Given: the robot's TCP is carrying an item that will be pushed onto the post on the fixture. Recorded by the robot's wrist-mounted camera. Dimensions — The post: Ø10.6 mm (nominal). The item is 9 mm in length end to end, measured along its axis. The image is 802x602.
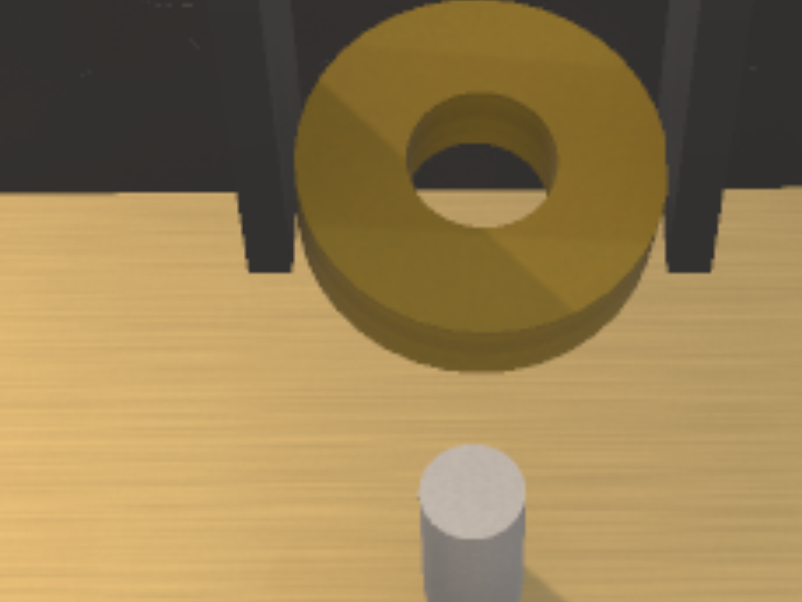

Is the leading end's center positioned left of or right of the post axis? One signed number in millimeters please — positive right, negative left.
0.5
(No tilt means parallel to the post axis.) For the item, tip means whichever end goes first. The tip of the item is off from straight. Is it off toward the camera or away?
away
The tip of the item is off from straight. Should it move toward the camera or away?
toward
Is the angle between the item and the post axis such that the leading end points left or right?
Left
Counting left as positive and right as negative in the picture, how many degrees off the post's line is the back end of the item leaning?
-3°
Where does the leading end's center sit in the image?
(476, 207)
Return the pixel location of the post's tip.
(472, 491)
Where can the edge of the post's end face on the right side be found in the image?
(525, 490)
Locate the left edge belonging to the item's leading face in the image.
(297, 203)
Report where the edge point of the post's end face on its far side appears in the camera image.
(472, 444)
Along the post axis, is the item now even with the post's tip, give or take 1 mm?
No
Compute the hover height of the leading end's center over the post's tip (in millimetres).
47.4 mm
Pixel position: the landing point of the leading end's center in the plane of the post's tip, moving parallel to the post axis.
(477, 495)
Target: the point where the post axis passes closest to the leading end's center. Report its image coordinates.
(470, 202)
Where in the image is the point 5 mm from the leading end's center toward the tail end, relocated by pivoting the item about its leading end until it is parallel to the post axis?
(476, 168)
